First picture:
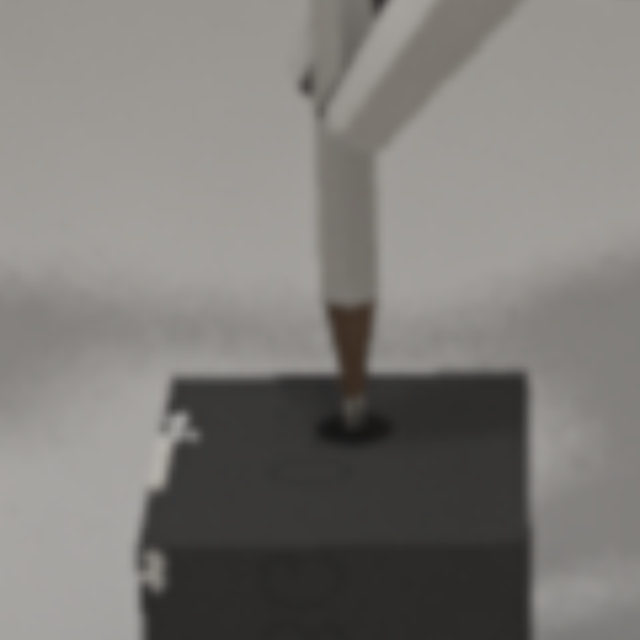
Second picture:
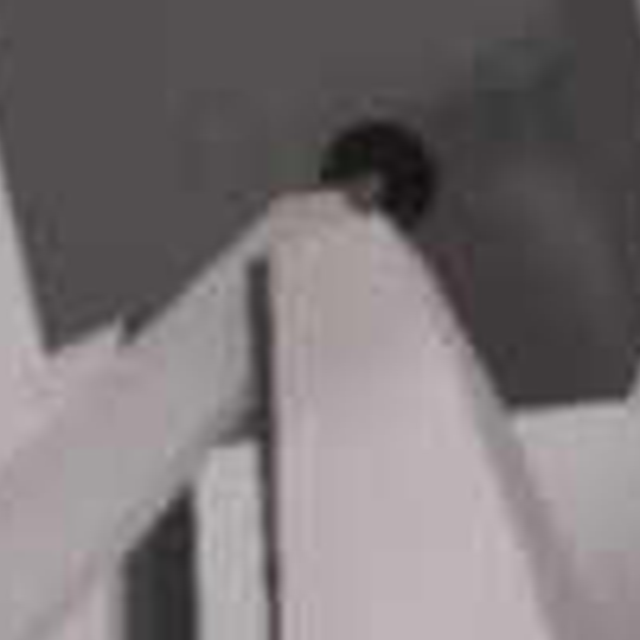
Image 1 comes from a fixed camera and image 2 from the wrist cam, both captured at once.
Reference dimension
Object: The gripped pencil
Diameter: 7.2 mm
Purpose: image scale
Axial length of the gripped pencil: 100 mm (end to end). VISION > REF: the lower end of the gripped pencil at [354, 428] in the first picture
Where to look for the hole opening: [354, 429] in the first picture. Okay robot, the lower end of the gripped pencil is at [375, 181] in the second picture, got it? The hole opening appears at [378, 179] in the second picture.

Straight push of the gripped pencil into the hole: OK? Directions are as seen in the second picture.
Yes. It's lined up and straight, so slide it straight in.

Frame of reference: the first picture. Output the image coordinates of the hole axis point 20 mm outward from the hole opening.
[347, 256]

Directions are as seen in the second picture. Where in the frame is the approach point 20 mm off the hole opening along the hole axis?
[307, 253]

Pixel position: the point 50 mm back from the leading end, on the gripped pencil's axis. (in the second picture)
[155, 415]

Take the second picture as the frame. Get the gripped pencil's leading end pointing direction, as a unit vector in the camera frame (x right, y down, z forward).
[0.35, -0.30, 0.89]

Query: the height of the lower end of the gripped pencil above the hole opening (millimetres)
0 mm

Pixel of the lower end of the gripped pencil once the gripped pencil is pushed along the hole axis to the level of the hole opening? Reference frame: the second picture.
[375, 180]

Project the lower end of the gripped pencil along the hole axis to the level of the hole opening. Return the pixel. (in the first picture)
[354, 430]
